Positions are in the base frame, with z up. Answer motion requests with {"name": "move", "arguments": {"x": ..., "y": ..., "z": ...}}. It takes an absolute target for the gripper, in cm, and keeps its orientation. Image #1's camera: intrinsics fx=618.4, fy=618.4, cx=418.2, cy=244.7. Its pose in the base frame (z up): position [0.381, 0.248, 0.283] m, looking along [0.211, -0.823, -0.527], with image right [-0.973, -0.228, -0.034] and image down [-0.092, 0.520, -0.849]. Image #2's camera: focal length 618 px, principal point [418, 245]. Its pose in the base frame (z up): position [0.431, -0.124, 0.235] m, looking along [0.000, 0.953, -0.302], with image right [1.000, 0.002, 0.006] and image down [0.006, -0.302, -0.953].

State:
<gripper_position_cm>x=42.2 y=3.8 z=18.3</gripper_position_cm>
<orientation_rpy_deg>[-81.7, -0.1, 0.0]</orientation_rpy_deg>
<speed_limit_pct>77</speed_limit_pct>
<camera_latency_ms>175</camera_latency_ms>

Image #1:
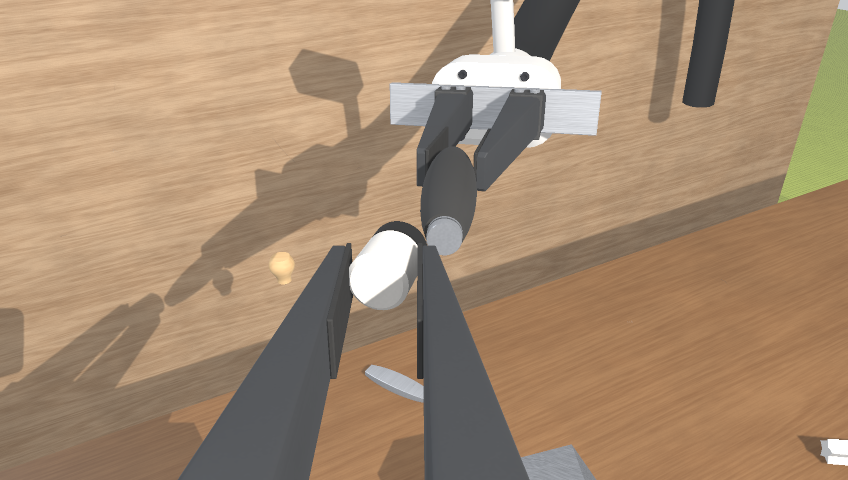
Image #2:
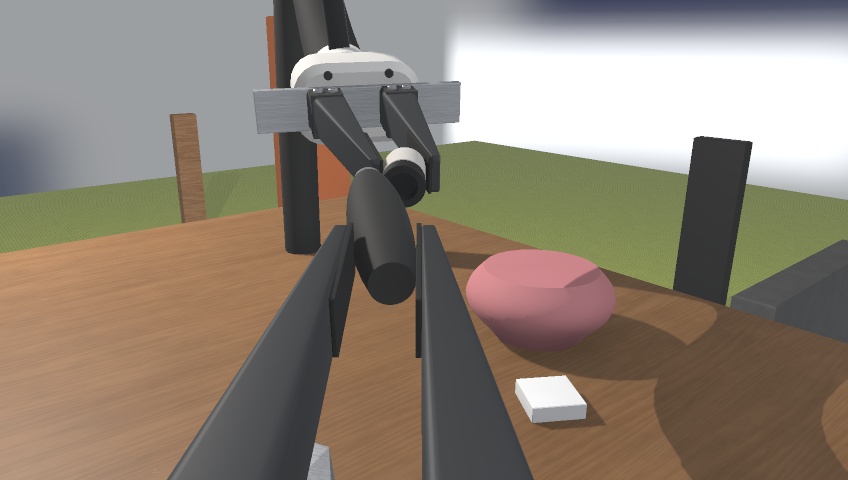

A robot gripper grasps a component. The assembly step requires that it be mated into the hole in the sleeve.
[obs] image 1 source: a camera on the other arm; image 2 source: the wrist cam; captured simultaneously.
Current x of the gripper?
42.2 cm
